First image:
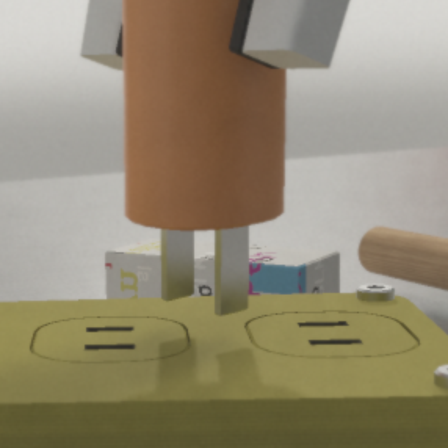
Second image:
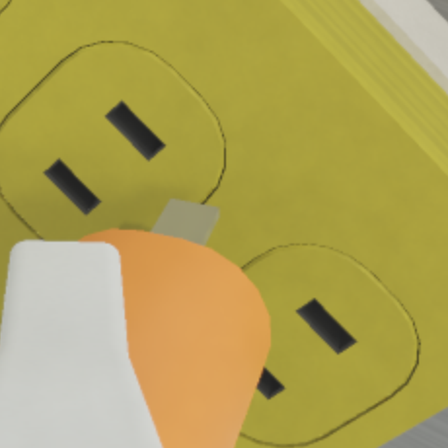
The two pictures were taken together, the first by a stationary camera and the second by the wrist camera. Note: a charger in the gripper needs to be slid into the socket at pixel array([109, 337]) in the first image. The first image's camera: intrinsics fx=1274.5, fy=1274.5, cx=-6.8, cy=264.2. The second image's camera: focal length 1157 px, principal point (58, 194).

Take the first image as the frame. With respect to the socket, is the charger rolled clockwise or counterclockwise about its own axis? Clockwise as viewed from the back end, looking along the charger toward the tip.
counterclockwise

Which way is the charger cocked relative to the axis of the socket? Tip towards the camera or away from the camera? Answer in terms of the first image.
away

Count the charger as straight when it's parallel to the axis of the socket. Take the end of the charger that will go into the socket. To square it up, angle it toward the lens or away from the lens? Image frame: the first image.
Toward the lens

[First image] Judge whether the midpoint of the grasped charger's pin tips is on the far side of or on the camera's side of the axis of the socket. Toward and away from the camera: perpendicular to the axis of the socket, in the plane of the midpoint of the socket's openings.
far side
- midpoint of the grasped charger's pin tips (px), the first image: (203, 305)
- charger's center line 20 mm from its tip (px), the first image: (204, 187)
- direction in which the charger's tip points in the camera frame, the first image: [0.03, 0.97, 0.23]
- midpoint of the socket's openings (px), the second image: (103, 159)
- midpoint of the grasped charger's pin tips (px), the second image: (192, 249)
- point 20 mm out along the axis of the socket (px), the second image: (51, 227)
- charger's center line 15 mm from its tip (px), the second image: (158, 313)
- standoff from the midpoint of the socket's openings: 5 mm
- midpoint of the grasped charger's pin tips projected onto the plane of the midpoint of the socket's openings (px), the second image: (200, 233)
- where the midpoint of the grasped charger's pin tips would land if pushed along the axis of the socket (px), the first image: (204, 331)

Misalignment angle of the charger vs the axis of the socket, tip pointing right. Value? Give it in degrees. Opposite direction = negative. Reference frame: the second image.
+1
